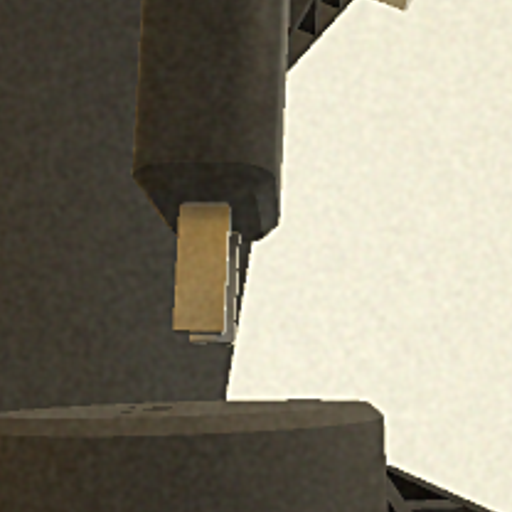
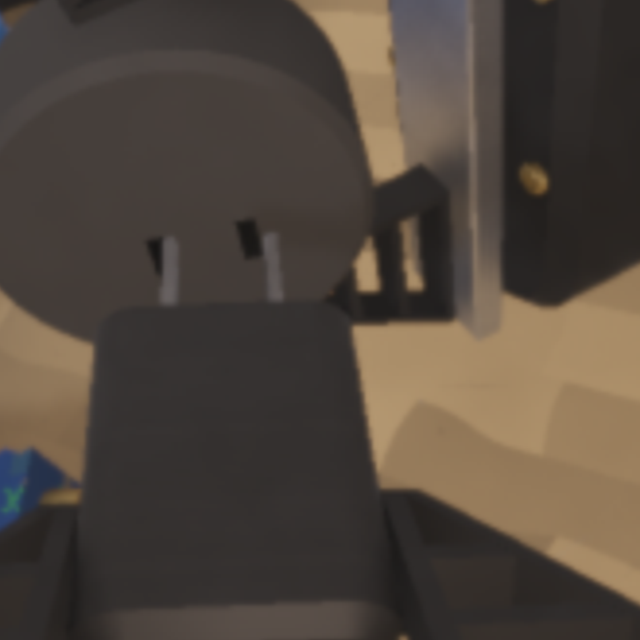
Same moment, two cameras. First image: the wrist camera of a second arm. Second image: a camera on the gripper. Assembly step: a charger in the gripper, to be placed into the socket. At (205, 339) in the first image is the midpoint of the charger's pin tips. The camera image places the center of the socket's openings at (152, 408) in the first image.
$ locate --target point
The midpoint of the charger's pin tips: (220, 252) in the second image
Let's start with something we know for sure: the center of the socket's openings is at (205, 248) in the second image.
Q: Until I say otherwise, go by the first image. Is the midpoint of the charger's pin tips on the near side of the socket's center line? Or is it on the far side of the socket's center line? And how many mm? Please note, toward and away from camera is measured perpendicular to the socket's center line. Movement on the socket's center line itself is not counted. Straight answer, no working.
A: 3 mm to the near side
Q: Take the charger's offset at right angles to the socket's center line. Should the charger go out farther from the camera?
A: Yes
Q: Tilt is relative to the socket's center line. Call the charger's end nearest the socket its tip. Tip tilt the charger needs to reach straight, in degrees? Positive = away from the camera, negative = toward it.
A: +2°
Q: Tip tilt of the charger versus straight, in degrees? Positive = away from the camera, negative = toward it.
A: -2°
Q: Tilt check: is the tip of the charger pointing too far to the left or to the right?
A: left
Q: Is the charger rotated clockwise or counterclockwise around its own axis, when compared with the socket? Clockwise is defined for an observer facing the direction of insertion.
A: Clockwise
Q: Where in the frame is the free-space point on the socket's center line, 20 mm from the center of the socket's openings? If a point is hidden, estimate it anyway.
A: (148, 265)
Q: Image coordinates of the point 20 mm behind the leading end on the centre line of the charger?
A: (213, 193)
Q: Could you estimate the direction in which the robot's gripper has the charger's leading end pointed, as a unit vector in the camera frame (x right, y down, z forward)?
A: [-0.05, 1.00, -0.06]
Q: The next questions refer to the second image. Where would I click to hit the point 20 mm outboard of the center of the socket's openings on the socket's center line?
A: (215, 359)
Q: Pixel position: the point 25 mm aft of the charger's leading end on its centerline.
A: (226, 400)
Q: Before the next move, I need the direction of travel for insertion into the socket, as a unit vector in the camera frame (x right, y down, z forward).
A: [-0.08, -0.76, 0.65]
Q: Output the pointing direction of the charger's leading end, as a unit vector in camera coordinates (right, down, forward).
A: [-0.03, -0.71, 0.71]
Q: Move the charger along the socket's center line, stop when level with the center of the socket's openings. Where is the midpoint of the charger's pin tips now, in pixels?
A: (215, 204)
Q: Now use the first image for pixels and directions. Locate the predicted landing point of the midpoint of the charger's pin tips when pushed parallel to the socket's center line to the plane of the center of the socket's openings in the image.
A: (208, 407)
